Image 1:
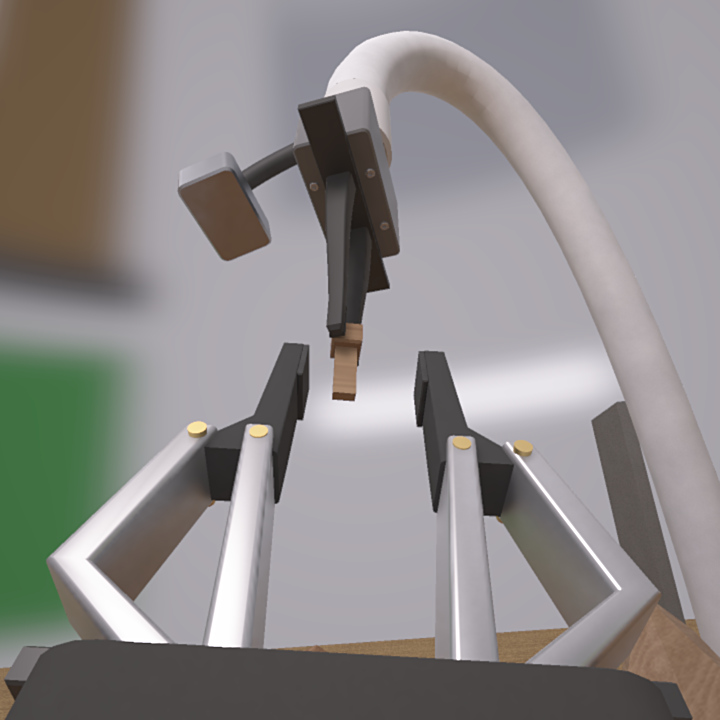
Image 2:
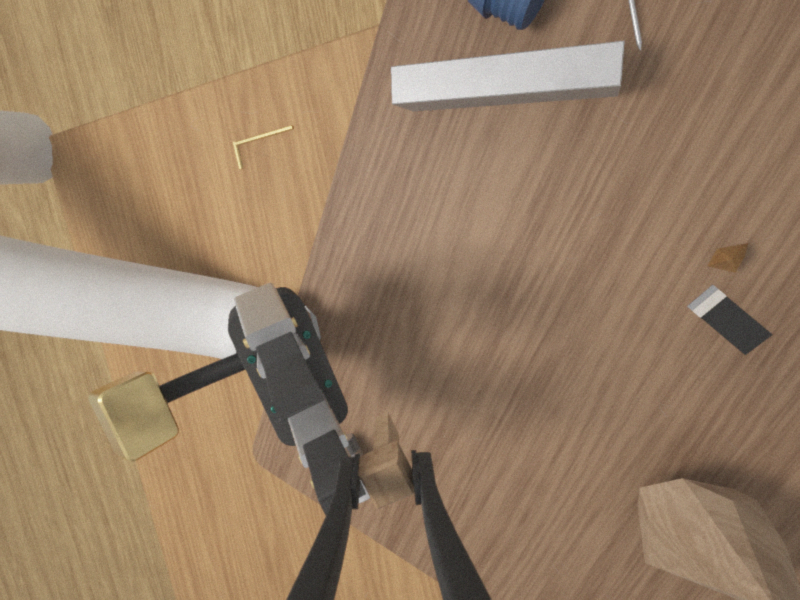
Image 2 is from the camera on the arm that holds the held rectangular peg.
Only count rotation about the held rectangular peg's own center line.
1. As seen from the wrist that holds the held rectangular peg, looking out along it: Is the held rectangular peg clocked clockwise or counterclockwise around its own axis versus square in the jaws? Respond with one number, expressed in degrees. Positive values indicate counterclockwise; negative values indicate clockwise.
22
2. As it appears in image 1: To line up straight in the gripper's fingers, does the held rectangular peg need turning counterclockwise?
yes
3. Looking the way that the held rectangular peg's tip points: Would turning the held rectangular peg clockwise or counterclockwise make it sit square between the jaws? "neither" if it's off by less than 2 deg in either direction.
clockwise
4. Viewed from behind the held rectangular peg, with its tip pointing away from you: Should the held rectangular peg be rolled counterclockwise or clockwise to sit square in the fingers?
clockwise
